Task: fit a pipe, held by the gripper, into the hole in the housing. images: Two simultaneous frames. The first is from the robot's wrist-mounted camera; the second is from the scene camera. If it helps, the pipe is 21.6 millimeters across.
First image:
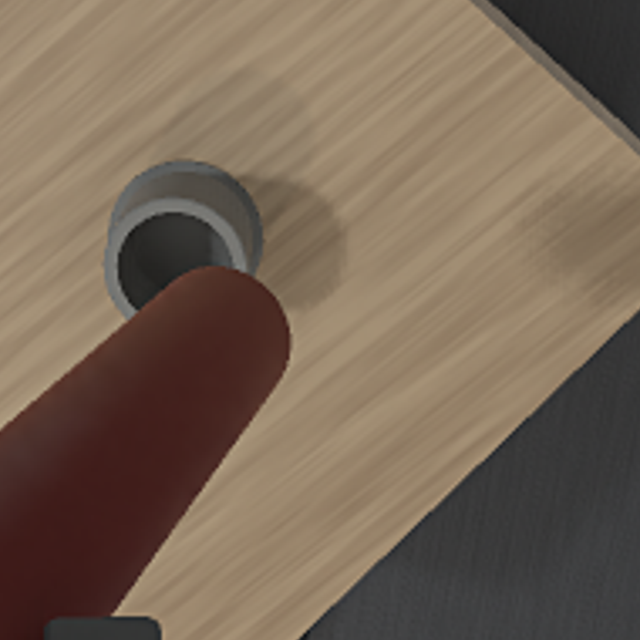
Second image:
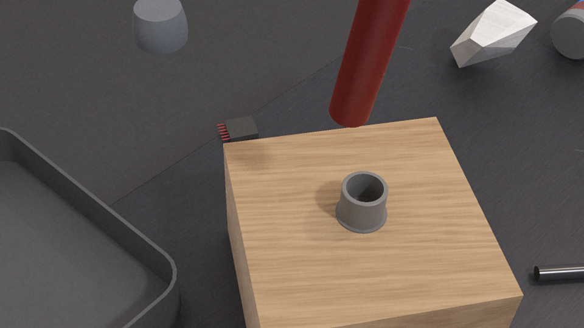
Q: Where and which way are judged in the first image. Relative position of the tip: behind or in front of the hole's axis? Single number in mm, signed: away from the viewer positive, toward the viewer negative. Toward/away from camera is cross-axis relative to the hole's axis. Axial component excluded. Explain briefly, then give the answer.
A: The first image: tip at (220, 337), hole at (175, 269)
The second image: tip at (349, 111), hole at (364, 187)
Let g be the gap along the axis, d the offset away from the first image's camera, and s the offset to the right in the first image
s ≈ 10.1 mm
In the first image it looks 7.3 mm out along the axis: 0.3 g + 0.95 d - 0.05 s = 7.3
In the second image it looks 38.1 mm out along the axis: 0.67 g + 0.57 d + 0.48 s = 38.1
Solving: g = 58.3 mm, d = -10.2 mm
So: -10.2
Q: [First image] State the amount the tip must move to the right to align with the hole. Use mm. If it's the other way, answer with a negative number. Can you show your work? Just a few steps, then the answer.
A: Tip at (220, 337), hole at (175, 269)
Gap along the axis ≈ 58.3 mm
Pushed straight in, it lands at (240, 234)
Its miss has a component of 54.6 px to the right
Scale that way ≈ 5.42 px/mm
Offset = 54.6 / 5.42 = 10.1 mm
So: -10.1
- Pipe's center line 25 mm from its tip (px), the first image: (175, 385)
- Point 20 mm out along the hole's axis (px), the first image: (164, 302)
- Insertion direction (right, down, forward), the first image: [0.14, -0.09, 0.99]
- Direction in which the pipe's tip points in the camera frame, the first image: [0.31, -0.03, 0.95]
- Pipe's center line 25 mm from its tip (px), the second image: (359, 79)
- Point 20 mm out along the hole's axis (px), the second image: (368, 164)
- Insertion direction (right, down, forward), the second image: [-0.03, 0.68, 0.73]
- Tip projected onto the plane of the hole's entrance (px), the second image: (340, 185)
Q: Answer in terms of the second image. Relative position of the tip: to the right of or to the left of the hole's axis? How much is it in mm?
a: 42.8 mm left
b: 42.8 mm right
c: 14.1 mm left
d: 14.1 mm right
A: c
